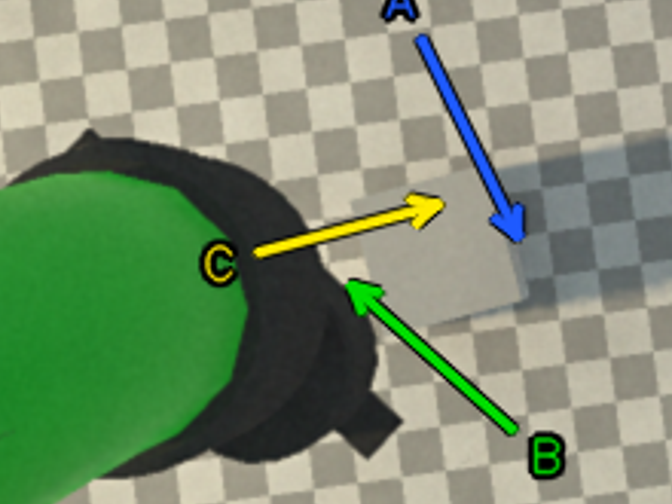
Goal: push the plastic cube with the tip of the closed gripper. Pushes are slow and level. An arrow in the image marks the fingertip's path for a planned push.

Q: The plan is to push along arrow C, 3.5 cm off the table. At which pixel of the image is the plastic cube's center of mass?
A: (442, 249)

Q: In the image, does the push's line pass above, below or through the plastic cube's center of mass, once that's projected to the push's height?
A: Above it

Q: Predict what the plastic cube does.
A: It slides, and turns clockwise by about 40° (seen from above).
